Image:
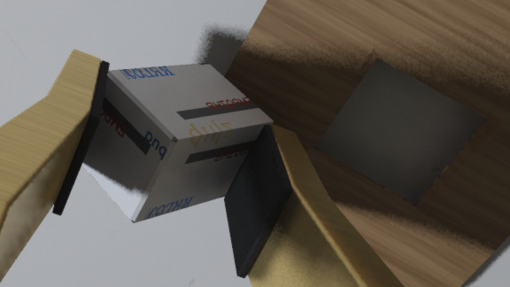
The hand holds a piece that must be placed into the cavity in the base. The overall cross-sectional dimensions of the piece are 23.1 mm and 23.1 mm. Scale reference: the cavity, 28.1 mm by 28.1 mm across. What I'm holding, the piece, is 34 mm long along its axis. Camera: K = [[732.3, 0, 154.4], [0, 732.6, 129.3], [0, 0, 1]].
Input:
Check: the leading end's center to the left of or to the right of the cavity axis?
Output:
left
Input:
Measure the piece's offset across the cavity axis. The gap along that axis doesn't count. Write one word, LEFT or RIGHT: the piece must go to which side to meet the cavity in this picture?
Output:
RIGHT
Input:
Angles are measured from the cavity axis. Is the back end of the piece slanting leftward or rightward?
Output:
It slants leftward.
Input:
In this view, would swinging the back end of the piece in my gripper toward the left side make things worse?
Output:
Yes
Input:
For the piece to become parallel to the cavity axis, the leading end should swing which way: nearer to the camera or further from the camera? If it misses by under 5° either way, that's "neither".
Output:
nearer
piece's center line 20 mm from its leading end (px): (165, 138)
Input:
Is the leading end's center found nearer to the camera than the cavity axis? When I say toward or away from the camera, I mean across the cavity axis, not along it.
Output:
no
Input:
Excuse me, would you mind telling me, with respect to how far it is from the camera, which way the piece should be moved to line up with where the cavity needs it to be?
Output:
Nearer the camera
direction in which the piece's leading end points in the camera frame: [0.68, -0.12, 0.72]
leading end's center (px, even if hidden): (220, 128)
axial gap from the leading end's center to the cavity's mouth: 7 mm
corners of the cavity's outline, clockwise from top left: (377, 59), (488, 121), (414, 208), (313, 150)
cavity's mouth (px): (396, 136)
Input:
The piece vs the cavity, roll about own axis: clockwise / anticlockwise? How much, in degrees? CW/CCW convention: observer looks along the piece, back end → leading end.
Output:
1.5° anticlockwise
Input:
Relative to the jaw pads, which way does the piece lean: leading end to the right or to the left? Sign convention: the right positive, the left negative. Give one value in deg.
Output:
+44.9
